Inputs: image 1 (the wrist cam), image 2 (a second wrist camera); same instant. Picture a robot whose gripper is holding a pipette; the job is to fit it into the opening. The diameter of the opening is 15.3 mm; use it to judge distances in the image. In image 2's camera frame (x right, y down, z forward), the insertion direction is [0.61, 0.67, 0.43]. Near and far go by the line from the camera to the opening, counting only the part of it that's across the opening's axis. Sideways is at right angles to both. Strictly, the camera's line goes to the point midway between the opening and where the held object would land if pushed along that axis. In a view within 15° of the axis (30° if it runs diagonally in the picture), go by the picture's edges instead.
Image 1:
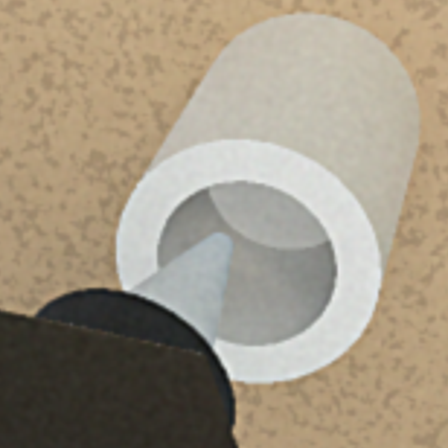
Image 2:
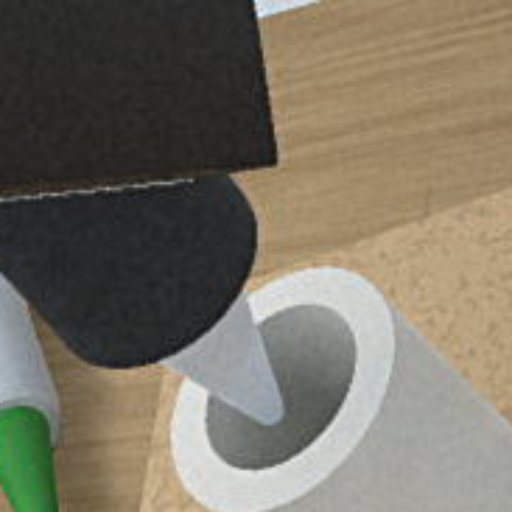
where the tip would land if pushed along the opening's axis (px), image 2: (274, 414)
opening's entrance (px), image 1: (246, 265)
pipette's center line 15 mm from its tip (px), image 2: (187, 308)
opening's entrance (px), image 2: (279, 384)
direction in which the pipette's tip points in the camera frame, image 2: [0.46, 0.71, 0.54]
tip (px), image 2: (271, 412)
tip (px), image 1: (220, 244)
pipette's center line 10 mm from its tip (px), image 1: (177, 309)
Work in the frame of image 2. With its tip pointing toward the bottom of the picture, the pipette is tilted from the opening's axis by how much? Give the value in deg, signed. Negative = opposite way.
6
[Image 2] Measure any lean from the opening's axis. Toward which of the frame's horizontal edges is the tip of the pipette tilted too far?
Toward the bottom edge
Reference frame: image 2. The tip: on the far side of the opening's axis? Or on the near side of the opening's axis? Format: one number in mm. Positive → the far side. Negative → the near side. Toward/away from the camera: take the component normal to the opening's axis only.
-1.9
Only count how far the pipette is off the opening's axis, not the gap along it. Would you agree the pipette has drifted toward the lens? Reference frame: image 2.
Yes
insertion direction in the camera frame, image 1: [0.23, -0.48, 0.85]
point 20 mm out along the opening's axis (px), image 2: (129, 246)
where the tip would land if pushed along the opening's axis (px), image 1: (221, 242)
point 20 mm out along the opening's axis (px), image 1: (194, 384)
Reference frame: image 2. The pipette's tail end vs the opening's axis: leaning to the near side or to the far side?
near side
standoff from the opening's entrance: 0.4 mm
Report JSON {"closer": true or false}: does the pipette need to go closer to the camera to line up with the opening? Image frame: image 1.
{"closer": false}
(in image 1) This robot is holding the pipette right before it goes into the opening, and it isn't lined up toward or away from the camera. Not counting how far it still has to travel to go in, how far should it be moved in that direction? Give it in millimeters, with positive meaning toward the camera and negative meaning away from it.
-1.0 mm
